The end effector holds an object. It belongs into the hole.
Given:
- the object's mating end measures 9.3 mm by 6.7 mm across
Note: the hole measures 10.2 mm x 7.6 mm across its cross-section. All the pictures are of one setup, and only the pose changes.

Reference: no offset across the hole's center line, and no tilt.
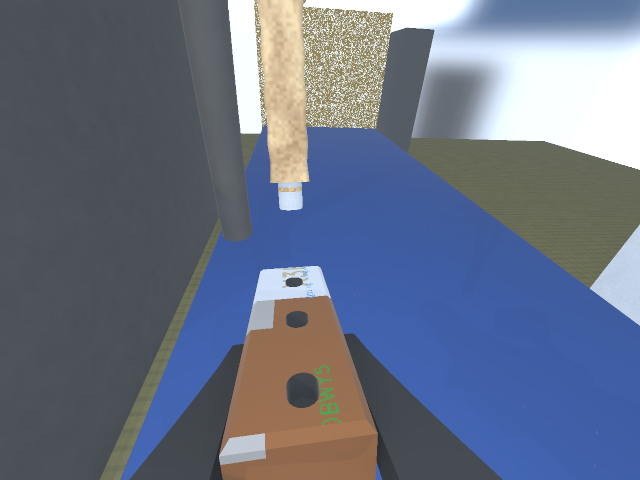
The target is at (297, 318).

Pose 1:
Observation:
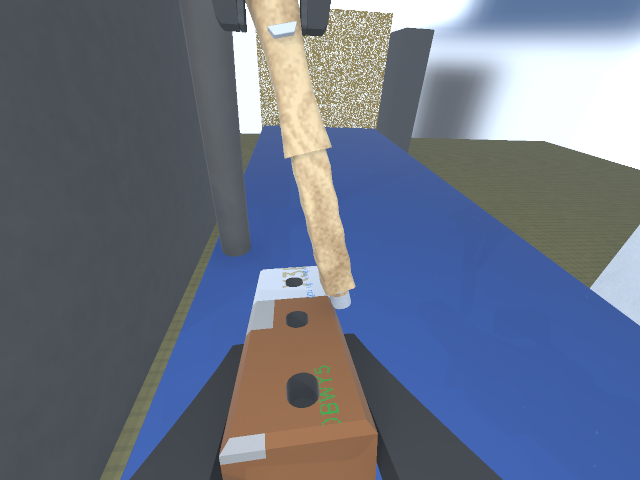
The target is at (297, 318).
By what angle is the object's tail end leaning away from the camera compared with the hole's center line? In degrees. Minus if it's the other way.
-1

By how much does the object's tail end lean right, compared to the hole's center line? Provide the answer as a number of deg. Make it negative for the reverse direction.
-11
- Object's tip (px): (341, 302)
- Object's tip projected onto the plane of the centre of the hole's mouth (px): (341, 304)

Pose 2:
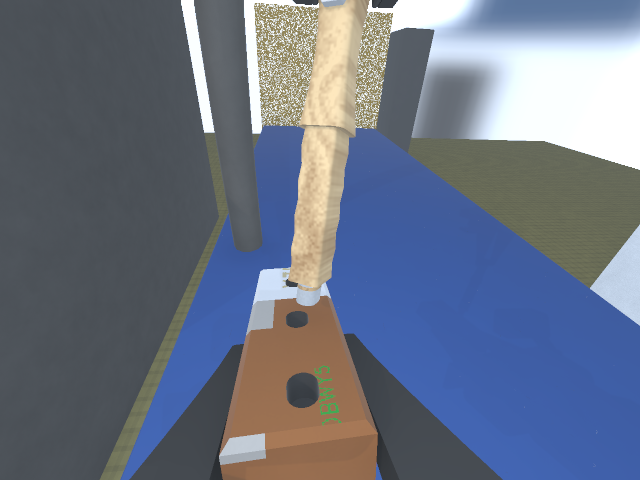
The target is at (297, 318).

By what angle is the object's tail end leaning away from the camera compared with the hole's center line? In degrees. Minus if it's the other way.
+3

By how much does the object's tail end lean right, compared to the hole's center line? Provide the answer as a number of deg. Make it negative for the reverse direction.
+9
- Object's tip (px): (307, 300)
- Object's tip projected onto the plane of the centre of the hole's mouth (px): (308, 316)

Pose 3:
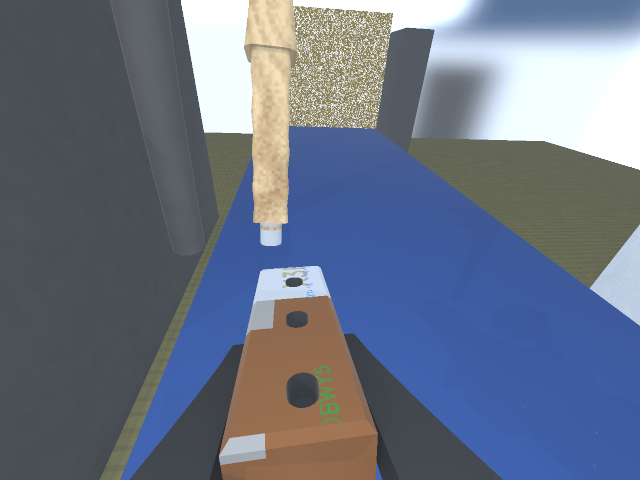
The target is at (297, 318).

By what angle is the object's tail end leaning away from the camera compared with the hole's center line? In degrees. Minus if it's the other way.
0

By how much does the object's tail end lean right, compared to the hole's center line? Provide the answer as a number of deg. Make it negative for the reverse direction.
+4
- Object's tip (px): (271, 242)
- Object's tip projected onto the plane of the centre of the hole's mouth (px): (276, 310)

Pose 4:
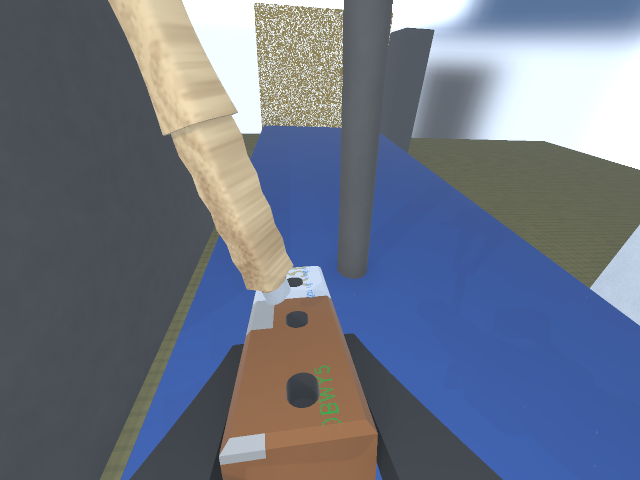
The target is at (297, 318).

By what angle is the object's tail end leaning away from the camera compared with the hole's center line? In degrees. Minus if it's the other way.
-9

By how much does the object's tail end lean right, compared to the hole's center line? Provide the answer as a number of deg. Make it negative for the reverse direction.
-16
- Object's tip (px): (279, 295)
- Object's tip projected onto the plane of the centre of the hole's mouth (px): (280, 320)

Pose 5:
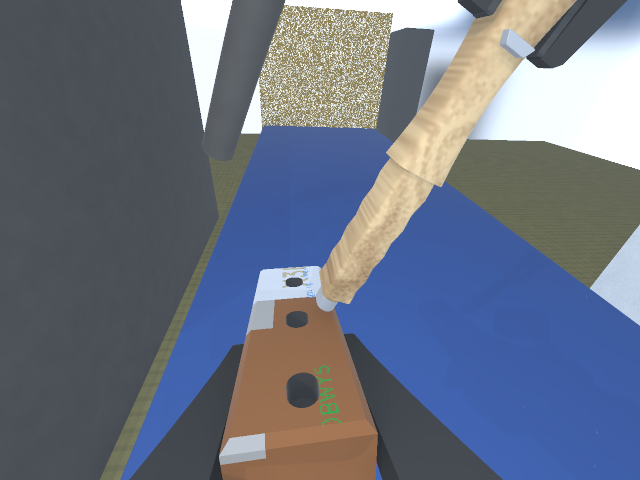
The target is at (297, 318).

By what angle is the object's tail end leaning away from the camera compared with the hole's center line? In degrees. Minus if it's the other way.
-16

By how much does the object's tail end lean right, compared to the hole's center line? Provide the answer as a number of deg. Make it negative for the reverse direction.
+27
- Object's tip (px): (324, 301)
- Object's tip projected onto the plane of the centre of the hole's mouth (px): (324, 307)

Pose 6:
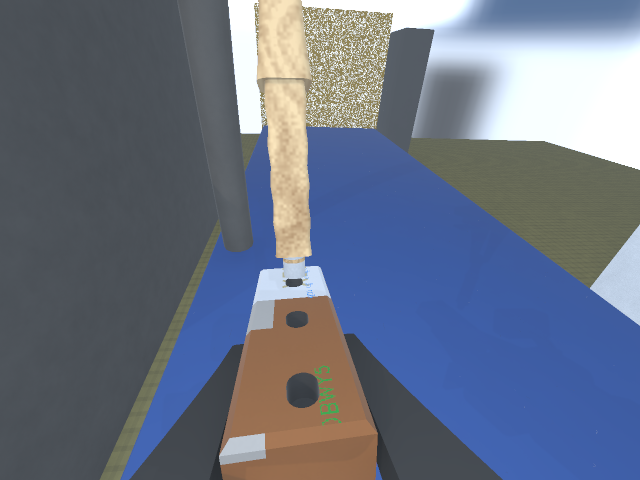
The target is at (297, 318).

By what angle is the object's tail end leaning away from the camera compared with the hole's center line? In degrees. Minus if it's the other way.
0

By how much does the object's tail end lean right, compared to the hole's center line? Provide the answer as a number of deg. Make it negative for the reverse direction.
0
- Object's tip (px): (294, 273)
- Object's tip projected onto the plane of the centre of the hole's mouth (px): (297, 318)

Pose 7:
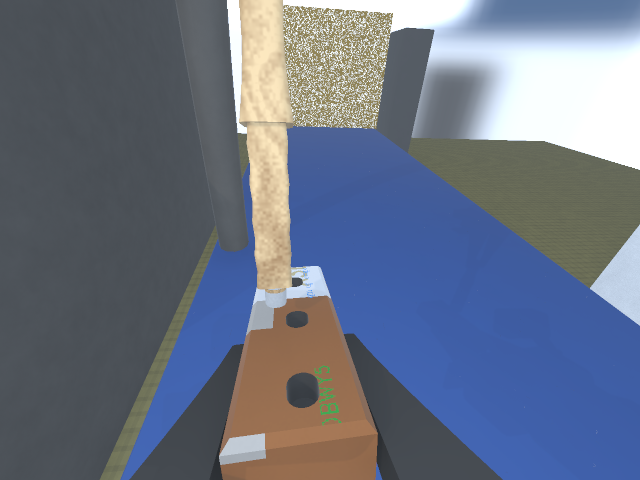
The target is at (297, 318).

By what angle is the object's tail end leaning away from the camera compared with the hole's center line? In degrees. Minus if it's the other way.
-1

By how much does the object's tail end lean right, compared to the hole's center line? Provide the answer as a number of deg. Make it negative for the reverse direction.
+1
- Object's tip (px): (276, 300)
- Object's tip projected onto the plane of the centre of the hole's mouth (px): (277, 319)
